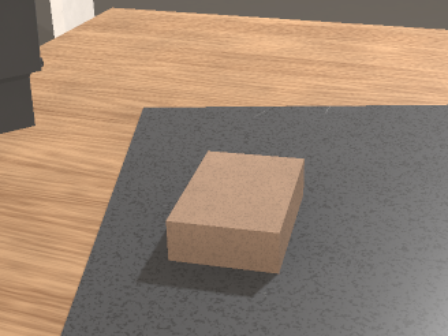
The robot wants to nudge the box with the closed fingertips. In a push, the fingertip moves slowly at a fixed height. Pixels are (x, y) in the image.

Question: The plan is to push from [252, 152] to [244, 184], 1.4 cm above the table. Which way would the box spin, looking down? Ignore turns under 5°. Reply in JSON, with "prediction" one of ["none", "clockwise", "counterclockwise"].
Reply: {"prediction": "none"}
